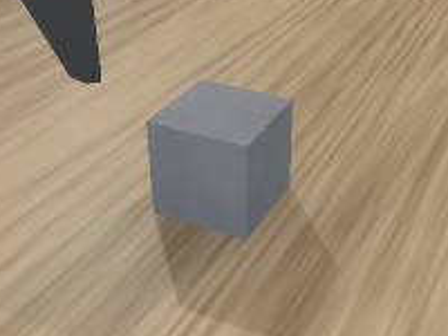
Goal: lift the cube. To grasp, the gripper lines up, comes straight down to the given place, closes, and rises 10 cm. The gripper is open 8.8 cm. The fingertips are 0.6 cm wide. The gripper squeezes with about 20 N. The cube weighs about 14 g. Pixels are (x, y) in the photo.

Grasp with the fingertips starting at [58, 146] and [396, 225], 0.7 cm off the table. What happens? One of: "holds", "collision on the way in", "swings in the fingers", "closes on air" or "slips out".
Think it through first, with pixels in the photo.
Way in: clear.
The fingers overlap it by 1.8 cm from their tips.
Width at the pads: 2.4 cm
Once gripped, the pads press on it head-on.
Weight: about 14 g
Center of mass: [223, 156], 0.4 cm horizontally from the middle of where it's gripped
The pads can hold that.
Answer: holds
